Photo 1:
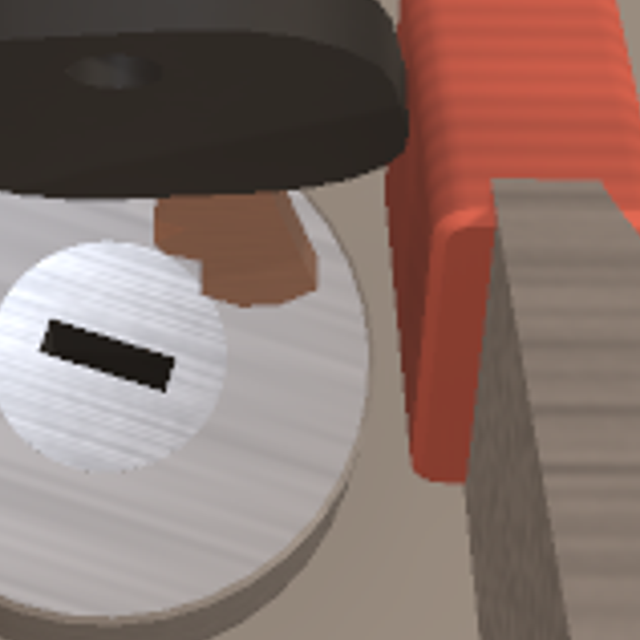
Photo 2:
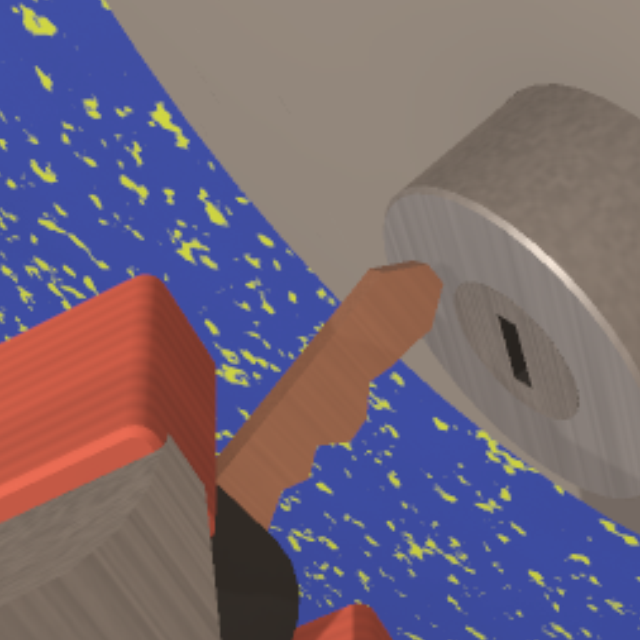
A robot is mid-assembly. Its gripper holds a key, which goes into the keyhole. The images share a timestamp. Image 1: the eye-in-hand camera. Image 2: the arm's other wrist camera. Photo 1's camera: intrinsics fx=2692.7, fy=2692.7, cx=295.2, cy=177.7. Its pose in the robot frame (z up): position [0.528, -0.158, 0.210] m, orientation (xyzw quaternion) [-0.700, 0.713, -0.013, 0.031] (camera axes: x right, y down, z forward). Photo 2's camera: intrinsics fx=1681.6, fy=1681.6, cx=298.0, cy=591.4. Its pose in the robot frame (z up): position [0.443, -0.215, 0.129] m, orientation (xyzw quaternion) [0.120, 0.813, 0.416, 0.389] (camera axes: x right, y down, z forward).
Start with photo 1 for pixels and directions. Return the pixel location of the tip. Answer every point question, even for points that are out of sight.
x=259, y=290
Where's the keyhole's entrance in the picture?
x=107, y=355
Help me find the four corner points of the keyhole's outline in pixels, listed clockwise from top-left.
x=50, y=318, x=176, y=358, x=165, y=393, x=38, y=352
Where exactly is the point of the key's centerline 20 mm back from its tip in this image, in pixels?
x=199, y=183
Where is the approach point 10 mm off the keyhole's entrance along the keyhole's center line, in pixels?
x=106, y=304
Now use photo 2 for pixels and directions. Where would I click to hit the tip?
x=428, y=271
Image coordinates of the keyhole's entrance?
x=515, y=352
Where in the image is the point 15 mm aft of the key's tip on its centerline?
x=303, y=427
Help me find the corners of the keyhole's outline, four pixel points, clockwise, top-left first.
x=497, y=313, x=516, y=325, x=533, y=389, x=514, y=377
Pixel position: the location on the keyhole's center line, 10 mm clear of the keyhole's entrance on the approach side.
x=420, y=435
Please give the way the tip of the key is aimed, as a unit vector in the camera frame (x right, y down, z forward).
[0.62, -0.78, 0.11]
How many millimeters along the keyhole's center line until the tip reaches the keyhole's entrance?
2 mm
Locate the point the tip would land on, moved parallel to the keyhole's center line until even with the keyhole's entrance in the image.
x=445, y=256
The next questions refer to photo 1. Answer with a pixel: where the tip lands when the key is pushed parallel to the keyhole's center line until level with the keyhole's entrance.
x=258, y=299
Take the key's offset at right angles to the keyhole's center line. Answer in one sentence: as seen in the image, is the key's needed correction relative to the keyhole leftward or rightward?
Its needed correction is leftward.
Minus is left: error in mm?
8 mm
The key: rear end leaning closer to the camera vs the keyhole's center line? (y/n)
yes
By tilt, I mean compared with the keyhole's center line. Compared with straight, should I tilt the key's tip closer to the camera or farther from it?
Closer to the camera.
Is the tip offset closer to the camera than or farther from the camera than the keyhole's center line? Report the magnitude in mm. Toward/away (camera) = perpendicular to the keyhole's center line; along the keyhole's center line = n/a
4 mm farther
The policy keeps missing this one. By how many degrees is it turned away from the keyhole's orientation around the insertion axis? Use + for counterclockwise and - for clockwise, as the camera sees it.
18°
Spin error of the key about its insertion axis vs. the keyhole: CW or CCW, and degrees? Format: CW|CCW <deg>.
CCW 18
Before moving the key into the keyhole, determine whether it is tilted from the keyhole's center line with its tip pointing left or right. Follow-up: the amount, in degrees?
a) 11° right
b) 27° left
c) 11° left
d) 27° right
a
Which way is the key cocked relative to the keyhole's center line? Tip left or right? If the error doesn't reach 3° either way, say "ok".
right
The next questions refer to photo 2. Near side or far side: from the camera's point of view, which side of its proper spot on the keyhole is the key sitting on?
Near side
